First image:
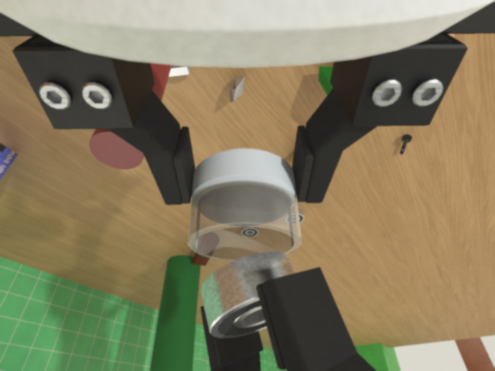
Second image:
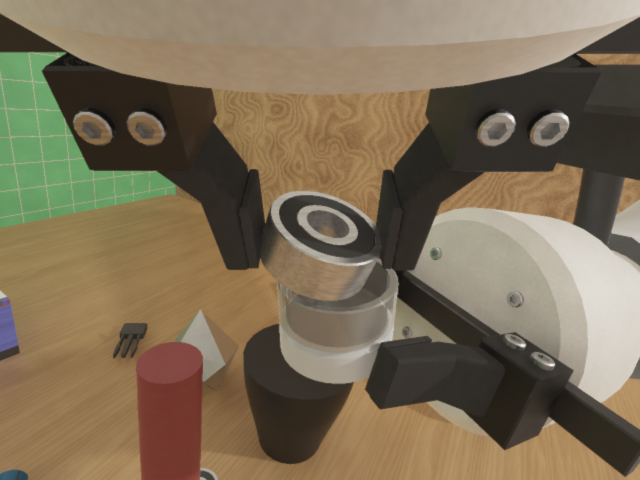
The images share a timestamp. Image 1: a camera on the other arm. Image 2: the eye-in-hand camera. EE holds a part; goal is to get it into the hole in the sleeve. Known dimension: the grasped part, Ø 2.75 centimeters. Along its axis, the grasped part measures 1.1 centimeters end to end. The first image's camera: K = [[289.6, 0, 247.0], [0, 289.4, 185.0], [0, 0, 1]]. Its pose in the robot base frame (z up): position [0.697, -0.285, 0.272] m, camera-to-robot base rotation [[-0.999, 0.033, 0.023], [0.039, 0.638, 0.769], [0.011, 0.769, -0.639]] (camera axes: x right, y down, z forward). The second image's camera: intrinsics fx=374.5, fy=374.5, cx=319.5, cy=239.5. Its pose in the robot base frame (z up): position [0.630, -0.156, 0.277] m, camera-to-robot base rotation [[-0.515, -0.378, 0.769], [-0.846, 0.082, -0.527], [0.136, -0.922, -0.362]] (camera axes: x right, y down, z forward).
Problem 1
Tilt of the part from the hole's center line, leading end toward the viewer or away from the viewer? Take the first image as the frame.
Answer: away
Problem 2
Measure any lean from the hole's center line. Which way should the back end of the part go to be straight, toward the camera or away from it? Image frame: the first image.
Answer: Away from the camera, by 11°.
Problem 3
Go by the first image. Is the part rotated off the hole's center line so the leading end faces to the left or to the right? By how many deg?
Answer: 17° left
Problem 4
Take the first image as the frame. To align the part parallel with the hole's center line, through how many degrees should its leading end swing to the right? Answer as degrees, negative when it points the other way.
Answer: 17
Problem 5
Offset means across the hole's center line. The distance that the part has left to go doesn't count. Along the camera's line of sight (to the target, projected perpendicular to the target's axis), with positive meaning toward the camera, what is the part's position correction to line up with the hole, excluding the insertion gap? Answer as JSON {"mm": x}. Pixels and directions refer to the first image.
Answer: {"mm": 7.3}
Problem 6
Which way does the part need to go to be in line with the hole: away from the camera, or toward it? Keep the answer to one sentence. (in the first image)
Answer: It needs to go toward the camera.
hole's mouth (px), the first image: (244, 245)
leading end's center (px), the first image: (247, 278)
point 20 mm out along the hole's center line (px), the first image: (245, 324)
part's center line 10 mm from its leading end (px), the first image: (259, 312)
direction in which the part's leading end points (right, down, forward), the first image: [-0.31, -0.70, 0.64]
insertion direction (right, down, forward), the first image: [-0.02, -0.86, 0.51]
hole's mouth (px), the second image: (337, 275)
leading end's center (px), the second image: (313, 258)
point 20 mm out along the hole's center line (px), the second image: (339, 204)
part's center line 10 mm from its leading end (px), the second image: (327, 226)
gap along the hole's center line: 7.4 mm
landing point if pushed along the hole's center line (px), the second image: (314, 284)
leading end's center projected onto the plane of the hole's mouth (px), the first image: (246, 253)
